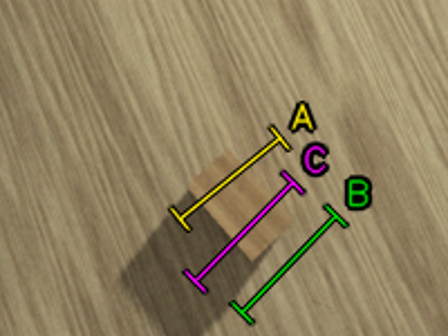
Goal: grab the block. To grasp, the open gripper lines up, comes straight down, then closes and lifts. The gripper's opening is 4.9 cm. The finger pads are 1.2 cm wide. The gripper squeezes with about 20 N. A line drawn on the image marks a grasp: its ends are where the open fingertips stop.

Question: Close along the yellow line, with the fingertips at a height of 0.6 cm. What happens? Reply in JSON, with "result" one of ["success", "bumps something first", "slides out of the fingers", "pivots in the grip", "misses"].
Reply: {"result": "success"}
